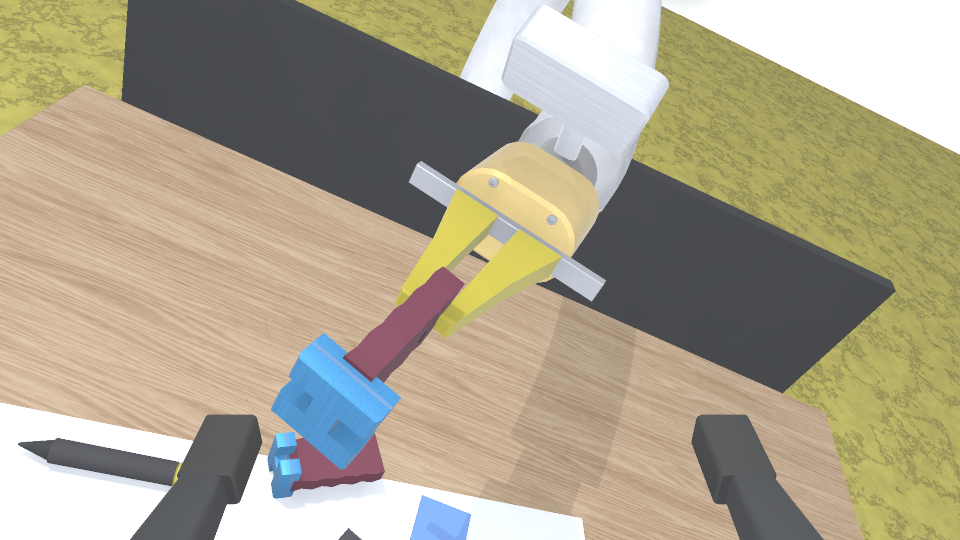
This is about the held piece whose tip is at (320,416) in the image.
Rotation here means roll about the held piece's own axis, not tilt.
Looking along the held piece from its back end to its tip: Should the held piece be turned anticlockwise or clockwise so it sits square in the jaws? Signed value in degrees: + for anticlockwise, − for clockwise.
-6

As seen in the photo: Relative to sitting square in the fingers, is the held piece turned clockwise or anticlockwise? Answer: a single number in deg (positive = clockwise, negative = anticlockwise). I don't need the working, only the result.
6
